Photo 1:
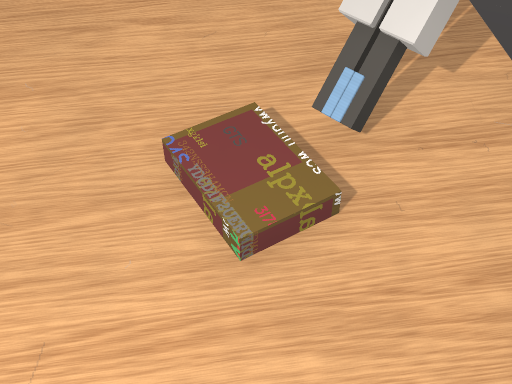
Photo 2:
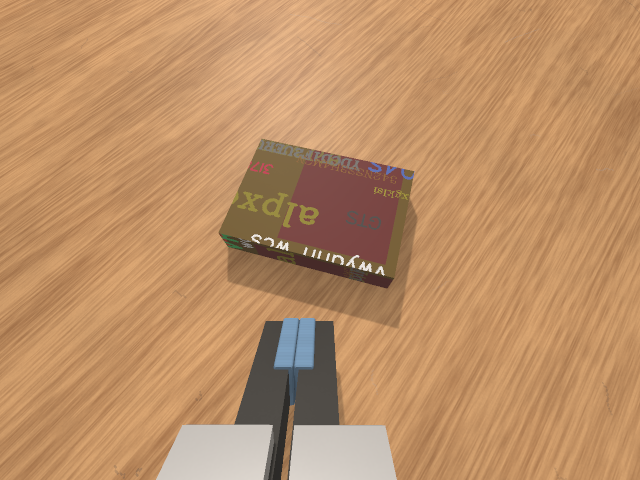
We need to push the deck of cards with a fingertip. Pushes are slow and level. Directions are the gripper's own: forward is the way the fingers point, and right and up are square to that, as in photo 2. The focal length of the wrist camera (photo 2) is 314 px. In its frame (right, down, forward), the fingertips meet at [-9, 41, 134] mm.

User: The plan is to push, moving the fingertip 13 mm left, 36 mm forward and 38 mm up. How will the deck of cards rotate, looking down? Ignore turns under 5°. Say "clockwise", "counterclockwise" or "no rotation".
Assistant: clockwise

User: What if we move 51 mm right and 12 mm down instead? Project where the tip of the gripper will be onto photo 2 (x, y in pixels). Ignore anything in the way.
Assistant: [417, 357]

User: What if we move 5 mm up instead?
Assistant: [299, 324]
